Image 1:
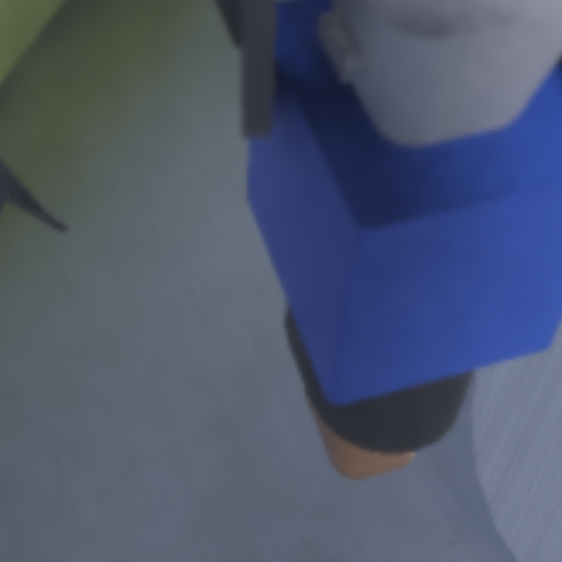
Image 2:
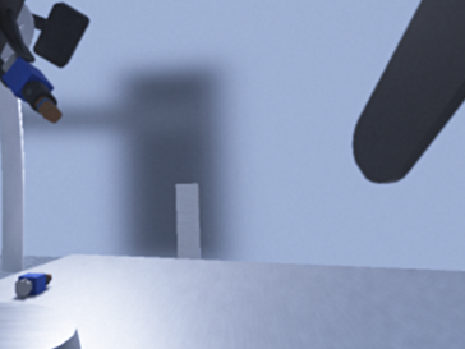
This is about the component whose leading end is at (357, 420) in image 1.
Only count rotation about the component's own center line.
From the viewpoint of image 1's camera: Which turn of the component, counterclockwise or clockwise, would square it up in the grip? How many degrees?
Clockwise, 16°
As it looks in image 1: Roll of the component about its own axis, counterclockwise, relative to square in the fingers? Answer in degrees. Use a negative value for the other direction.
16
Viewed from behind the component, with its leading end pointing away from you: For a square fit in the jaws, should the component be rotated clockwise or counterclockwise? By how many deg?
Clockwise, 16°
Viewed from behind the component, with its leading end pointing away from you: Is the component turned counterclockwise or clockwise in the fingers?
Counterclockwise
